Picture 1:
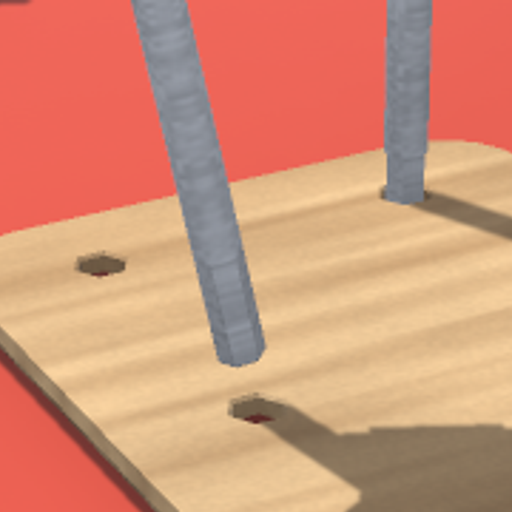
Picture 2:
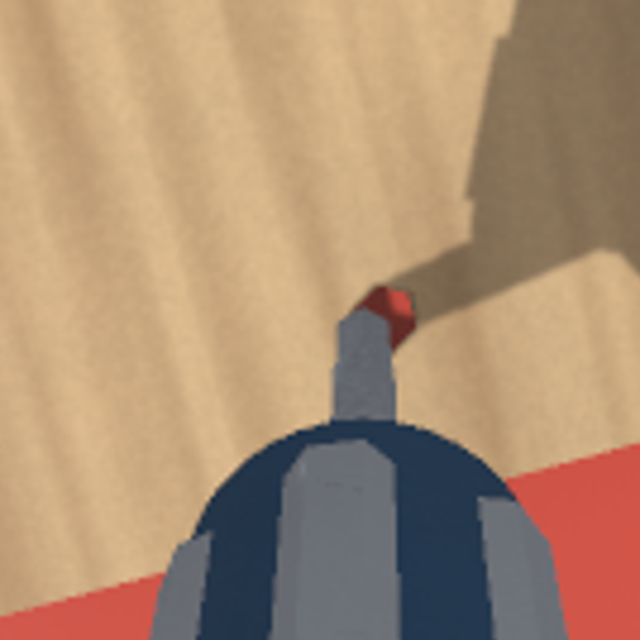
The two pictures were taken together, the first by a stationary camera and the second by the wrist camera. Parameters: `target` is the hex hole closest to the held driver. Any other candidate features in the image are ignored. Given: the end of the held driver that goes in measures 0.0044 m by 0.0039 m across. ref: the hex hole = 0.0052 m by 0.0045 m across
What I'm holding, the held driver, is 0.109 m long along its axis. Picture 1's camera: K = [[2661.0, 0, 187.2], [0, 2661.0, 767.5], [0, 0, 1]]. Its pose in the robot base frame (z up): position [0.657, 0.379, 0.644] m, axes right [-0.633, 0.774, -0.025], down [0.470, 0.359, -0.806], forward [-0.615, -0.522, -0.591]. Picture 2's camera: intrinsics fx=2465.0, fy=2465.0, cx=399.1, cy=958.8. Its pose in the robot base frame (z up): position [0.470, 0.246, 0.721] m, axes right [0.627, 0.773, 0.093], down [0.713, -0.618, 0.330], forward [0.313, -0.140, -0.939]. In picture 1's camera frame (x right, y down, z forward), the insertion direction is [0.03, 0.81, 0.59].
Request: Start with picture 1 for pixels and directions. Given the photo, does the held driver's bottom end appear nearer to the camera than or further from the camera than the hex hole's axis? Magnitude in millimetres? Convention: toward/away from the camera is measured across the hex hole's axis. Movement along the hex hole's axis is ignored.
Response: further, 2 mm
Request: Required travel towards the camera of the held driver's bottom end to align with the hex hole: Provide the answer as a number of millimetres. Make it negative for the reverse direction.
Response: 2
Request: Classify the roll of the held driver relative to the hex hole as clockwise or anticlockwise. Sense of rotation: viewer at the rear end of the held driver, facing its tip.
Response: clockwise
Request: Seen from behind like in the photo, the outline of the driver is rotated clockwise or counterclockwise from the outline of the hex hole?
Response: clockwise
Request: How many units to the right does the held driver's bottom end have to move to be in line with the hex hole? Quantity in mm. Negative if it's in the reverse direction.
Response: 1
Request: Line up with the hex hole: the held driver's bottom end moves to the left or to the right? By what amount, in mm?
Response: right, 1 mm
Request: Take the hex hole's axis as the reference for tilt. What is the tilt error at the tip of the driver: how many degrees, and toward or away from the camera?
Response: 2° toward the camera
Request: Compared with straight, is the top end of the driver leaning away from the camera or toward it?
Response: Away
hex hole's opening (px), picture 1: (257, 407)
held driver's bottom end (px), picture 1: (243, 357)
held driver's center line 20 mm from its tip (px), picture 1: (193, 146)
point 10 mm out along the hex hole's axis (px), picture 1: (256, 305)
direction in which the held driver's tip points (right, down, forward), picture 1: [0.22, 0.81, 0.54]
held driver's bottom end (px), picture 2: (363, 336)
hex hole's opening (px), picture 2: (385, 319)
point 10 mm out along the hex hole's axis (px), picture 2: (398, 331)
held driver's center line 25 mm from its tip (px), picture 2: (363, 444)
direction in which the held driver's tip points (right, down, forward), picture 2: [-0.01, -0.50, 0.87]
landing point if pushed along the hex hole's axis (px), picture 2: (359, 331)
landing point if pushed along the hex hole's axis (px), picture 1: (243, 398)
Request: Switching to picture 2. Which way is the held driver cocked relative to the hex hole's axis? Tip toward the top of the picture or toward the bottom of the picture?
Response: up
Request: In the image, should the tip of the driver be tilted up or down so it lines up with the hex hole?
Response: down
